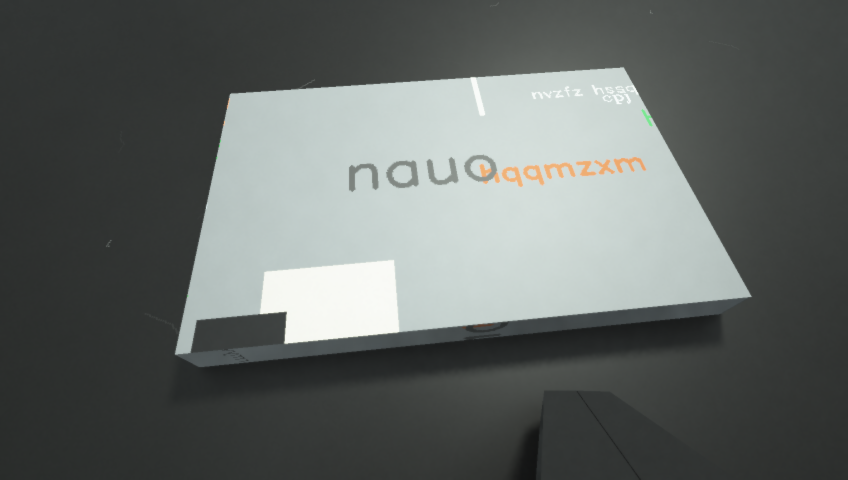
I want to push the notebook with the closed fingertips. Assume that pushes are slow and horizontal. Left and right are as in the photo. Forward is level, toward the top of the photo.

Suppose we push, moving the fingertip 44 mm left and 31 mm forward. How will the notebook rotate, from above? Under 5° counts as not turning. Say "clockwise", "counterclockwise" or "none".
clockwise
